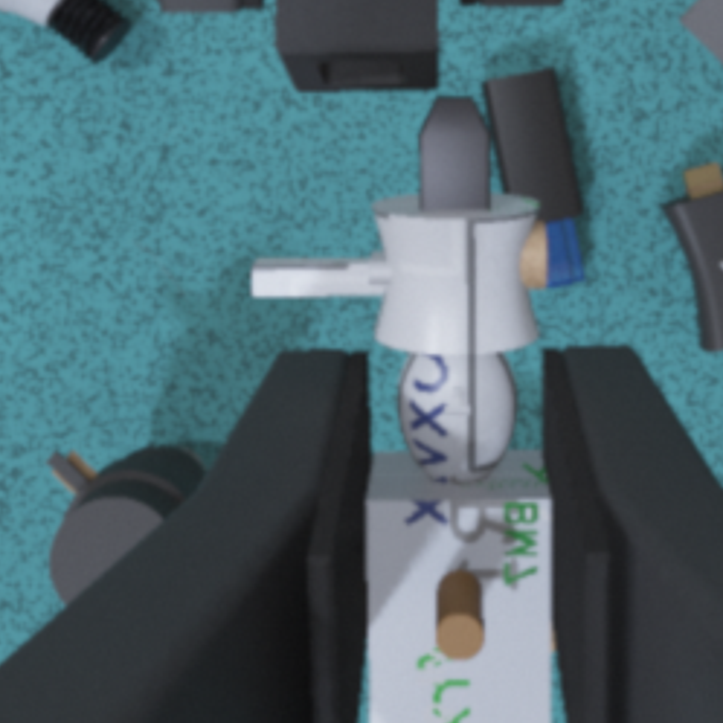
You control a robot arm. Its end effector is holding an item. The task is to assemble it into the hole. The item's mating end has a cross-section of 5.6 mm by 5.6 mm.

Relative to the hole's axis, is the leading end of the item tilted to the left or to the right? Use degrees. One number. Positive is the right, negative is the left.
-0.2
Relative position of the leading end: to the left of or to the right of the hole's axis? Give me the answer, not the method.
right
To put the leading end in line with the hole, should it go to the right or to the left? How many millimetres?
left, 7.1 mm
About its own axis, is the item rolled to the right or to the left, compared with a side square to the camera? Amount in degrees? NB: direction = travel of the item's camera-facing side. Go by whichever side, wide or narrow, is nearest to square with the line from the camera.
right, 0.1°
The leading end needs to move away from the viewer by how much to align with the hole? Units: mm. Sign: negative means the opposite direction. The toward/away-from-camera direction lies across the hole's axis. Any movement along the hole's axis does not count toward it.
-4.9
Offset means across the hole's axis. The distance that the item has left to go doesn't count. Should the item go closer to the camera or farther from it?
Closer
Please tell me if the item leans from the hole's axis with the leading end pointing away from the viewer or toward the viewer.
toward
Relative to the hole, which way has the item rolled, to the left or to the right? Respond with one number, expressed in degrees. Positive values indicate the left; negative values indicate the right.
0.6
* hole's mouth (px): (362, 73)
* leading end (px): (454, 97)
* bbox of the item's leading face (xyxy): [435, 95, 473, 98]
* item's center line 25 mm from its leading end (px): (457, 403)
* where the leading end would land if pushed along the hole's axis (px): (454, 89)
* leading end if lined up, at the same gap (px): (362, 81)
